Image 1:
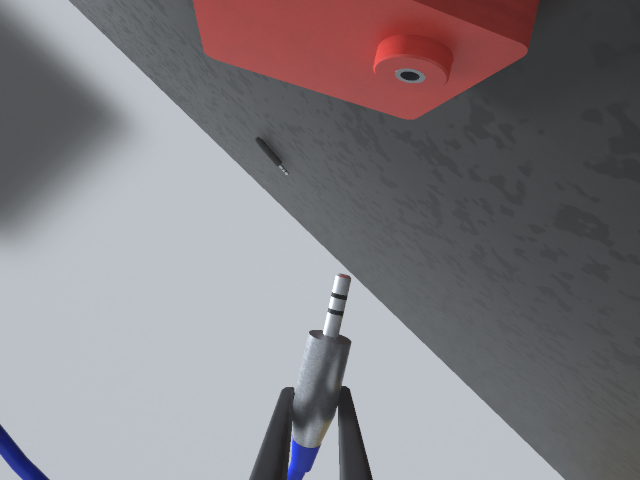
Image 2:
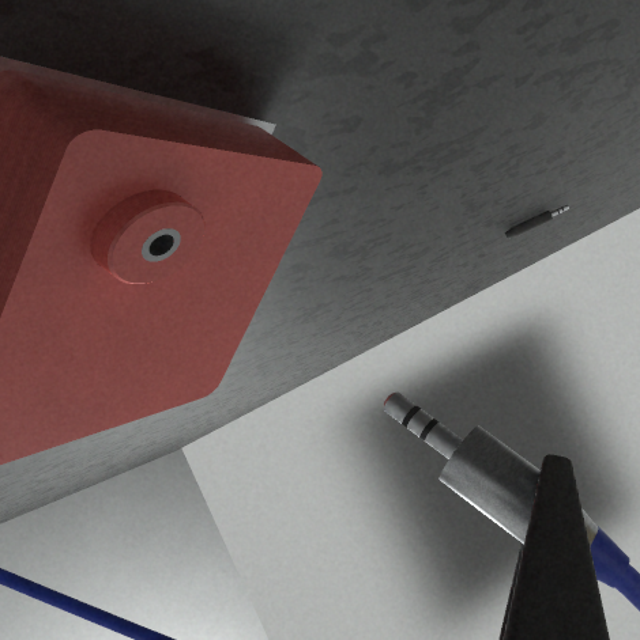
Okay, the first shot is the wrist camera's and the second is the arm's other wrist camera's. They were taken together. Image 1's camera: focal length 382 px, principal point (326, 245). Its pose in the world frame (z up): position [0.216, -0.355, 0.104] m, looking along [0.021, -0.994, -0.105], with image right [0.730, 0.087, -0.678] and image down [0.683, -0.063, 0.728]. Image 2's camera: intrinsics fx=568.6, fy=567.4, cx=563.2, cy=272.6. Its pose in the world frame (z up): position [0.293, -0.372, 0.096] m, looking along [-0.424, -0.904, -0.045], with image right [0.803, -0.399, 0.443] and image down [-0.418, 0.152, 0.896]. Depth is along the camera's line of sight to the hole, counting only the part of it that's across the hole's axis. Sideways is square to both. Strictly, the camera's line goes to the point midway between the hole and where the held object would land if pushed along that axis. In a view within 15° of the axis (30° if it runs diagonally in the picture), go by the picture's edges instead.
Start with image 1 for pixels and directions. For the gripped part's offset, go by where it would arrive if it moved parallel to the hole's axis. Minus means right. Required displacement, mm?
-4 mm

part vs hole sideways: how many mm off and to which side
4 mm, left

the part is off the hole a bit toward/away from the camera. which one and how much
away, 6 mm

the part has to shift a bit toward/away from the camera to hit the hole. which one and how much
toward, 6 mm
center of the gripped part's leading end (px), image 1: (344, 274)
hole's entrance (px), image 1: (410, 75)
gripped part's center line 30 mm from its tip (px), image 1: (314, 407)
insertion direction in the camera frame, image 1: [0.22, -0.98, -0.02]
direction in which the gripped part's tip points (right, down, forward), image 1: [0.22, -0.98, -0.02]
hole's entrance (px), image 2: (161, 245)
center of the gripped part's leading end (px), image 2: (388, 399)
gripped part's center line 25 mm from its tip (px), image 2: (518, 496)
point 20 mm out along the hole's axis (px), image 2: (255, 315)
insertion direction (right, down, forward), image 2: [-0.82, -0.54, 0.17]
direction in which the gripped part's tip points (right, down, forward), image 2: [-0.82, -0.54, 0.17]
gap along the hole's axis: 42 mm
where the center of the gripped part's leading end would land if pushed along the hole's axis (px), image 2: (195, 255)
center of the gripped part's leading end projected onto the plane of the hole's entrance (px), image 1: (386, 84)
